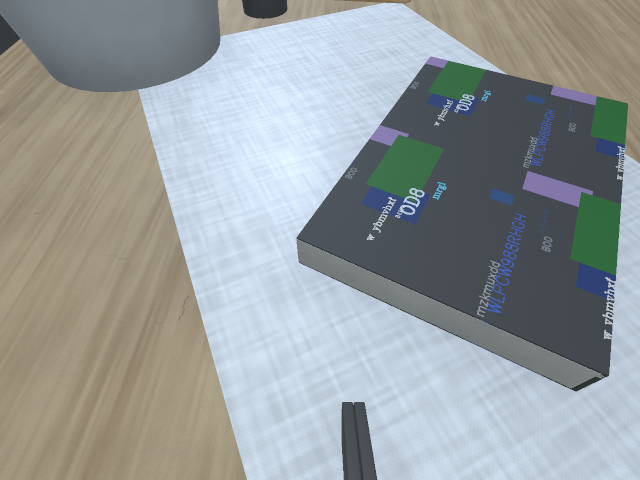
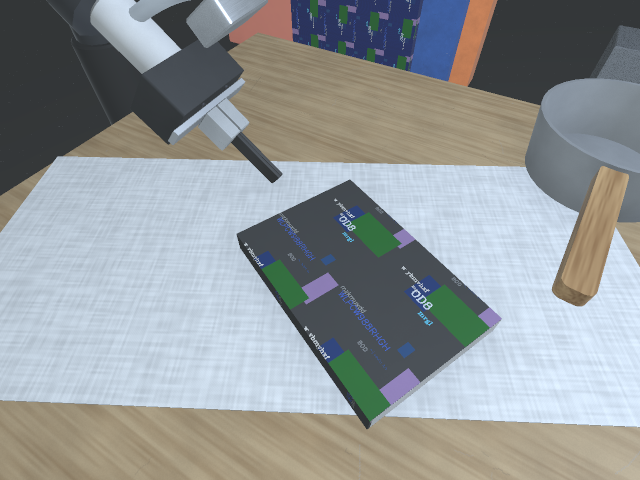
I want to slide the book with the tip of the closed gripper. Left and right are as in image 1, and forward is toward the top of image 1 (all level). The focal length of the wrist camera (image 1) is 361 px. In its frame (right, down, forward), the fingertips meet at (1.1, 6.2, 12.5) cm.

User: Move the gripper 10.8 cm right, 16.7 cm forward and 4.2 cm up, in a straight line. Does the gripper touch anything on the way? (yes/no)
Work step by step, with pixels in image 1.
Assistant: Path of the gripper's tip: (352, 419) to (542, 57)
Height above the table: 1.0 cm to 5.1 cm
After 5.2 cm, a finger hits the book at (426, 295).
Answer: yes

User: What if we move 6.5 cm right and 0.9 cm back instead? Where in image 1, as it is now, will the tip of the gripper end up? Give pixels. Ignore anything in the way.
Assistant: (551, 449)

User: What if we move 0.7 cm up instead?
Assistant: (354, 415)
